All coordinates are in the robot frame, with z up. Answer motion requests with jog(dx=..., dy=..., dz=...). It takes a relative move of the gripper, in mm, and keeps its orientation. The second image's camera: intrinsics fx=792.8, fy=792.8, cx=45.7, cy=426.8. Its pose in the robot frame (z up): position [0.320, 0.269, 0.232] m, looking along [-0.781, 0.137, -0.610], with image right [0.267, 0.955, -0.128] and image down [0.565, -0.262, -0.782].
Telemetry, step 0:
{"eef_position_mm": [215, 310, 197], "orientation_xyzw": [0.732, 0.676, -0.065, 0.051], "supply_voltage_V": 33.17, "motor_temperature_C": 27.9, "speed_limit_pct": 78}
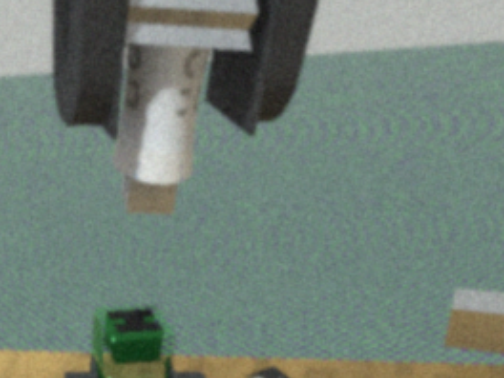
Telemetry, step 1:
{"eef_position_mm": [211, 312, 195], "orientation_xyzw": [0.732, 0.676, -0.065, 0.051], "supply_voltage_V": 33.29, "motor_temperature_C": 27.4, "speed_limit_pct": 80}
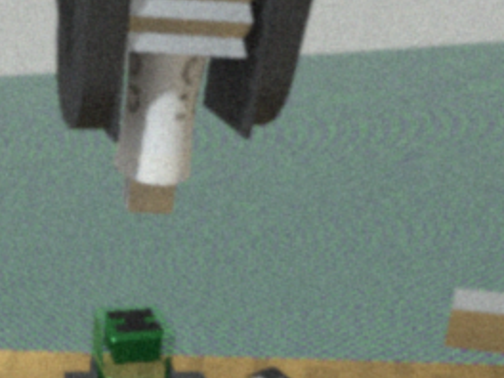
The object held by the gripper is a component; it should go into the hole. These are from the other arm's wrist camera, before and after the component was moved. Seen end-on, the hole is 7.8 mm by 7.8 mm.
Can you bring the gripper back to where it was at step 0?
jog(dx=4, dy=-2, dz=2)

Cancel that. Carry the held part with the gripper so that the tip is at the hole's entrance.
jog(dx=2, dy=-4, dz=-18)
